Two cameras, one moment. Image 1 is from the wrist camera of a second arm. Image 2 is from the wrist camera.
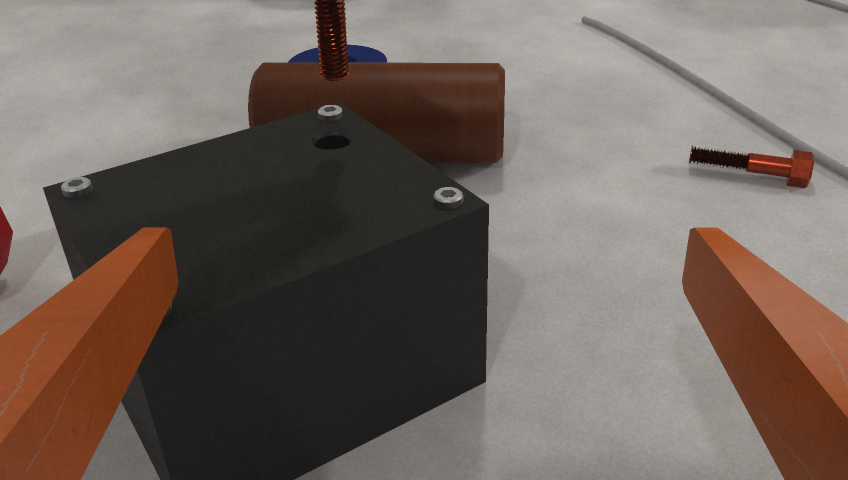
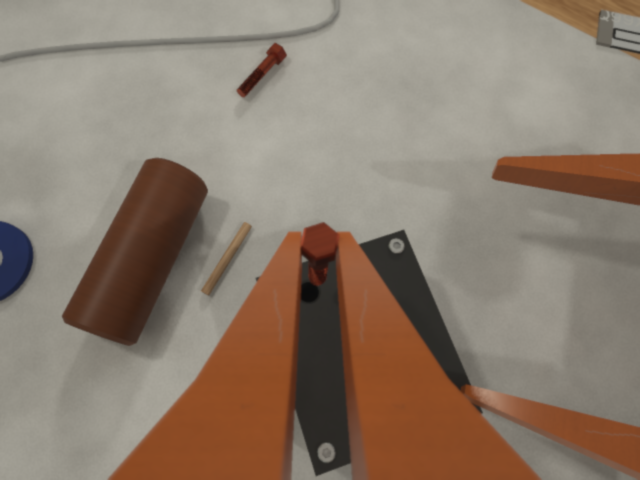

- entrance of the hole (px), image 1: (332, 140)
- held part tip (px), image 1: (334, 75)
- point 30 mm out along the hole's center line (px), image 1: (318, 3)
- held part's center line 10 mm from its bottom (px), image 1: (331, 27)
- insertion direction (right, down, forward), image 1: [0.03, 0.83, 0.56]
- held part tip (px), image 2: (317, 277)
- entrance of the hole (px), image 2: (308, 291)
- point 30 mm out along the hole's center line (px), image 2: (306, 269)
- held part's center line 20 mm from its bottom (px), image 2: (318, 257)
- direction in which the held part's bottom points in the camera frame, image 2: [-0.01, 0.35, 0.94]
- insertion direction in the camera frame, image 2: [0.00, 0.33, 0.95]
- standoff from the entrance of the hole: 16.0 mm
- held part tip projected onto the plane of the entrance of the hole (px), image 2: (317, 287)
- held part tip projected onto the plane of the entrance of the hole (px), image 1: (341, 145)

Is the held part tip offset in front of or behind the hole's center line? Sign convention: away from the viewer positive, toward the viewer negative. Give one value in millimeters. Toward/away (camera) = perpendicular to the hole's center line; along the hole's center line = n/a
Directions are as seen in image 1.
-3.0

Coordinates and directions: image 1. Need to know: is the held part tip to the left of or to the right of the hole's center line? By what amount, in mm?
right, 1.8 mm

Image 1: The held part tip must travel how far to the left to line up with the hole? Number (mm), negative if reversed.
+1.8

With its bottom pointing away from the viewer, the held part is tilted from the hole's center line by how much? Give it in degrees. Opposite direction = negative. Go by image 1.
+1

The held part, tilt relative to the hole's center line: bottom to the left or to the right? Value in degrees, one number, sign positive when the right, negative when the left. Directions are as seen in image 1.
-2

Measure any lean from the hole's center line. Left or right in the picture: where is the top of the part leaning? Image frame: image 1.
Right

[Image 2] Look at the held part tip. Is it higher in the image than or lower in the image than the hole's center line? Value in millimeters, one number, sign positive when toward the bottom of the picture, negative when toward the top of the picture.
-1.4
